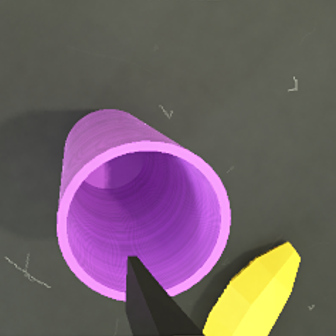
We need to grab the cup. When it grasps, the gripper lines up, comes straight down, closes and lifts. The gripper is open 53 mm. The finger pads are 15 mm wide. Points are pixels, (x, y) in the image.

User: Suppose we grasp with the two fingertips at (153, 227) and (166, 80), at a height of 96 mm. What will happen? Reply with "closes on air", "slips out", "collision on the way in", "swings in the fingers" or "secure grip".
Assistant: closes on air
